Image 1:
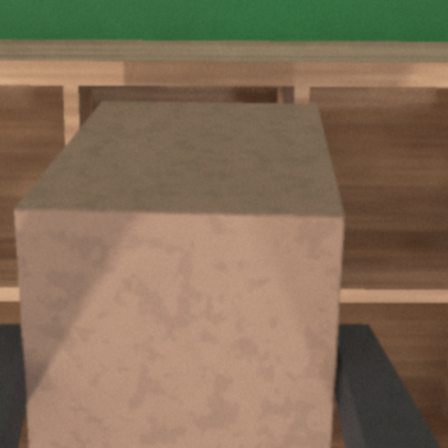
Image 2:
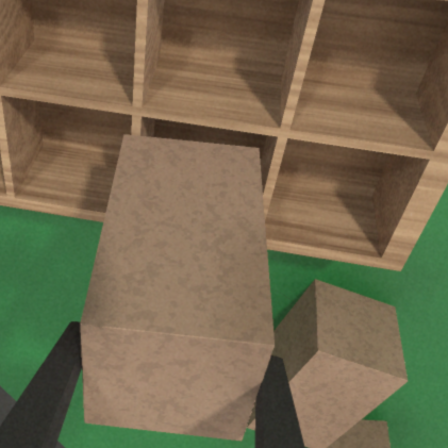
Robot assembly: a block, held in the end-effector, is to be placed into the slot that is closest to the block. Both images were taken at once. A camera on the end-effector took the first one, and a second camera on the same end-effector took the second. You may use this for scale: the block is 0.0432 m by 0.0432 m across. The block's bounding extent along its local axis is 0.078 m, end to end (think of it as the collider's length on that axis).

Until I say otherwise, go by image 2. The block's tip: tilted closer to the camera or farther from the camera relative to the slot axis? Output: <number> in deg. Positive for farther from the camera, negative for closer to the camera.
1
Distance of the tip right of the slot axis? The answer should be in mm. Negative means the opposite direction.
-5
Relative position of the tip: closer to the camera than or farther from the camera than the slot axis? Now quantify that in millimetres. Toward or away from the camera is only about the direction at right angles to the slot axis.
closer, 1 mm
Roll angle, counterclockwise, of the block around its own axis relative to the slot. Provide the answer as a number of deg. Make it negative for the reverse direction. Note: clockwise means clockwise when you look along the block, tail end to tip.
0
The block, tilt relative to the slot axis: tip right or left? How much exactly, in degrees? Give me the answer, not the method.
left, 5°
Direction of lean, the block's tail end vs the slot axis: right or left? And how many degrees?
right, 5°
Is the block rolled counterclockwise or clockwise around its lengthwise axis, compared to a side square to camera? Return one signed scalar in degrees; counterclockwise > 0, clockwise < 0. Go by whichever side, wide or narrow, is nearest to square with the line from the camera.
-2
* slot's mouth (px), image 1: [185, 190]
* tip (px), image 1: [207, 205]
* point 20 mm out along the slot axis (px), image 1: [186, 216]
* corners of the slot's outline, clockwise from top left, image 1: [78, 85], [294, 86], [285, 289], [84, 288]
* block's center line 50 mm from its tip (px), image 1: [191, 291]
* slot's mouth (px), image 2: [200, 180]
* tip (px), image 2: [184, 193]
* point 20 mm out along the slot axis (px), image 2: [193, 217]
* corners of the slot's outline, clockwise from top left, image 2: [141, 116], [277, 136], [252, 236], [135, 217]
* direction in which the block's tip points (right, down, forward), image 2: [0.09, -0.68, 0.73]
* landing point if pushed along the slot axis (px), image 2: [188, 177]
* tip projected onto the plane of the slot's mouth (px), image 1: [206, 194]
